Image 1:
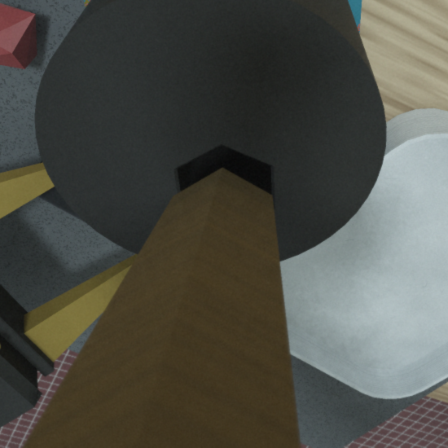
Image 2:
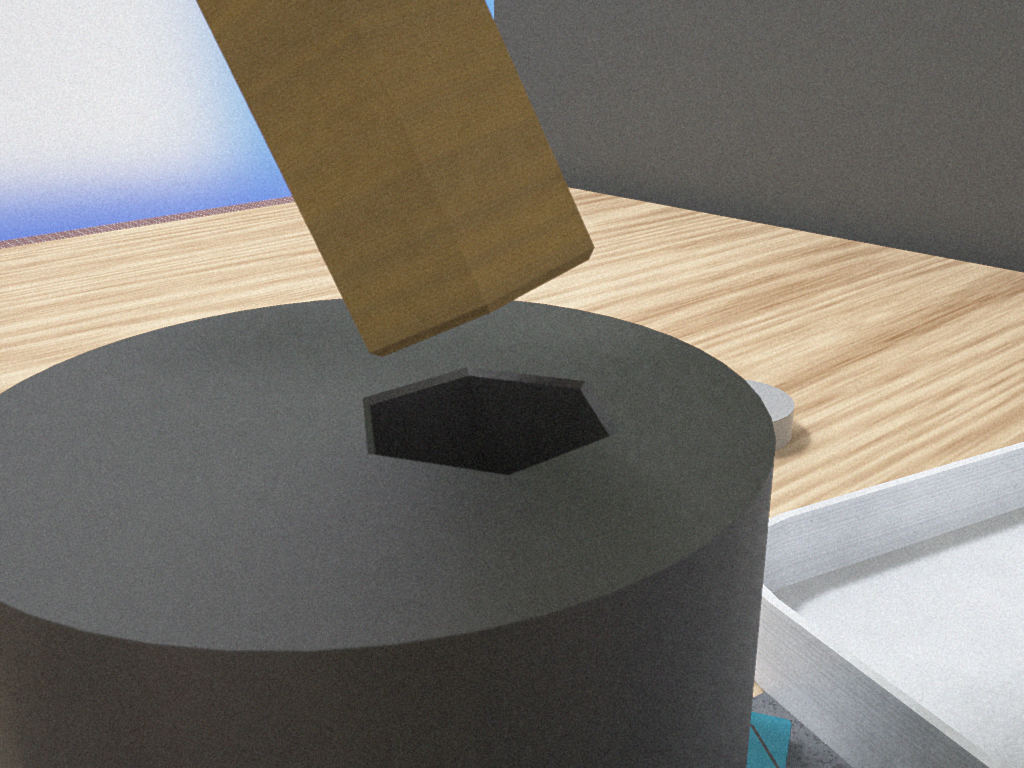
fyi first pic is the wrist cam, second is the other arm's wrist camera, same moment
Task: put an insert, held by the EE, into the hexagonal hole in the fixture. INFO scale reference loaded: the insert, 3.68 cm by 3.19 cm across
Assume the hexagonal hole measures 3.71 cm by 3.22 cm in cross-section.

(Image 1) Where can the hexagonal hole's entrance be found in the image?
x=225, y=190
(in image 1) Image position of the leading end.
x=223, y=222
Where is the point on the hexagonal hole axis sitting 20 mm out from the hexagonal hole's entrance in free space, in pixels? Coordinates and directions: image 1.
x=222, y=230
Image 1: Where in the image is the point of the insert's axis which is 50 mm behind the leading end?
x=211, y=282
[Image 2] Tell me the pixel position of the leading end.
x=482, y=304
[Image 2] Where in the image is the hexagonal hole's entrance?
x=485, y=414
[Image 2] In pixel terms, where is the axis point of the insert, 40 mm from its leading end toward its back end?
x=352, y=26
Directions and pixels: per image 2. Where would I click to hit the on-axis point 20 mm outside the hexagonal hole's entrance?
x=481, y=278
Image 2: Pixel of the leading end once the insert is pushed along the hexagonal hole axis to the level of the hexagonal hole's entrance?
x=485, y=414
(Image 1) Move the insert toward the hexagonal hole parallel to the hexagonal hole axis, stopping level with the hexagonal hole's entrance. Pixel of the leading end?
x=226, y=189
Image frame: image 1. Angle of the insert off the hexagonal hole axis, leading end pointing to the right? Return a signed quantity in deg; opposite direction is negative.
+2.0
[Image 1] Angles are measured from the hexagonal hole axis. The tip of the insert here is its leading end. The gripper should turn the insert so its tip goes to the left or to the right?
So the tip goes to the left.
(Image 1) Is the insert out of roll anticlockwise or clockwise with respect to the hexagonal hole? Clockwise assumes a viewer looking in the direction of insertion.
Clockwise
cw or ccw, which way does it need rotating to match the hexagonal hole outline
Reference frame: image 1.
ccw
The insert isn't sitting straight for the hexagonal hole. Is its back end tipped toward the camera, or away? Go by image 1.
Toward
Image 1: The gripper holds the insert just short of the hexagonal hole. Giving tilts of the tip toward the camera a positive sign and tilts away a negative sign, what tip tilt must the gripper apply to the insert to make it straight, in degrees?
+26.3°
